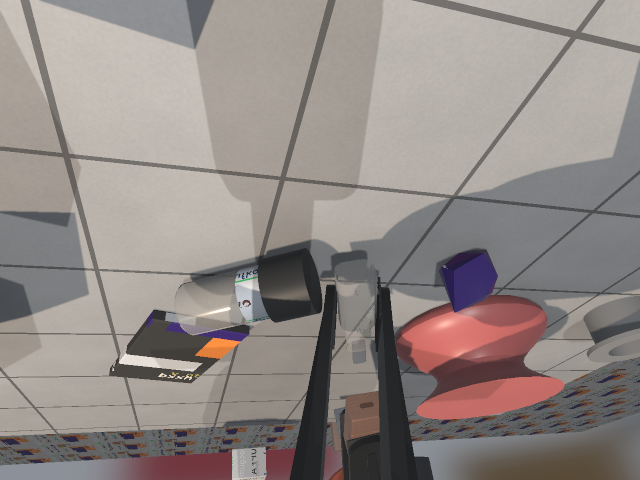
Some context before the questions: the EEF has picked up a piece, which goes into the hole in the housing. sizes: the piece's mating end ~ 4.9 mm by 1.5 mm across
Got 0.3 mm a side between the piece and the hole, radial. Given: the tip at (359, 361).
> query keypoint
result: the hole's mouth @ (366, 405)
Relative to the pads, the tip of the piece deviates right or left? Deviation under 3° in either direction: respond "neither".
right

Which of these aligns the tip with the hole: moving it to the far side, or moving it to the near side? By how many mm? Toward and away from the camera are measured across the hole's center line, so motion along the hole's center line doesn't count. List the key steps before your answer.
Tip at (359, 361), hole at (366, 405)
Gap along the axis ≈ 21.2 mm
Pushed straight in, it lands at (356, 396)
Its miss has a component of 7.7 px to the far side
Scale that way ≈ 2.29 px/mm
Offset = 7.7 / 2.29 = 3.4 mm
Answer: near side, 3.4 mm

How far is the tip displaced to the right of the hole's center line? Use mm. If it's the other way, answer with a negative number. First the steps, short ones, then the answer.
Tip at (359, 361), hole at (366, 405)
Gap along the axis ≈ 21.2 mm
Pushed straight in, it lands at (356, 396)
Its miss has a component of 10.7 px left
Scale that way ≈ 2.6 px/mm
Offset = 10.7 / 2.6 = 4.1 mm
Answer: -4.1

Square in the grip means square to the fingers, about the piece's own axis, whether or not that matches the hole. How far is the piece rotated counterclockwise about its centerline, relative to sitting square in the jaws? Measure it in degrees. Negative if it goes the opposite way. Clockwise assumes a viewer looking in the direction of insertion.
13

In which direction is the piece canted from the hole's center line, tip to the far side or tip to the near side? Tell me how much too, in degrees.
far side, 4°

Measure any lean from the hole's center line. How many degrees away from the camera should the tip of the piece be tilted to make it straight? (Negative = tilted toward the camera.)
-4°

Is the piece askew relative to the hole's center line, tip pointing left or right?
right

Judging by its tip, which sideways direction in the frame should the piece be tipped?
Left

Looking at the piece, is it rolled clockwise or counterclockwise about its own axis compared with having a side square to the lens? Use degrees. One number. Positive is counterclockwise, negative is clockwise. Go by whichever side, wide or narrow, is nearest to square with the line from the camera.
10

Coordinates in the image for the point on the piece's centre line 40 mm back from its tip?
(355, 284)

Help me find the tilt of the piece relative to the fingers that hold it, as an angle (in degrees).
86°

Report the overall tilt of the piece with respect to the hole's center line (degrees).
6°
